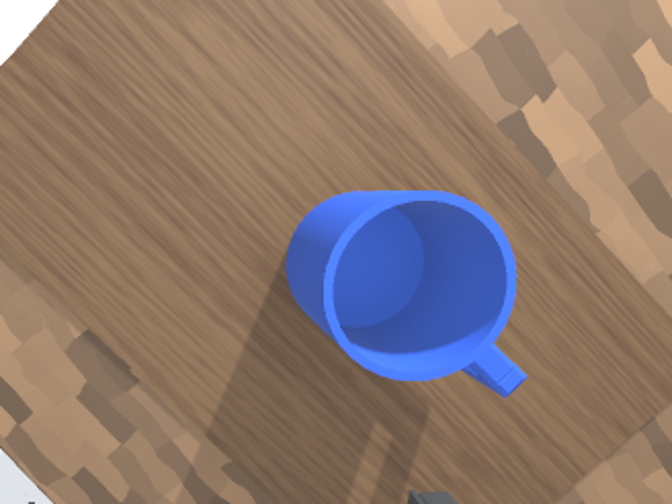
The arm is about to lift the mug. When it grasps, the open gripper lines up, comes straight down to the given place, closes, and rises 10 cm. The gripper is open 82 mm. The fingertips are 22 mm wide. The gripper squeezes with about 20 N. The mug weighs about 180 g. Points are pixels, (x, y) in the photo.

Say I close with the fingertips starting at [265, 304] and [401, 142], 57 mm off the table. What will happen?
It slips out as the fingers close.
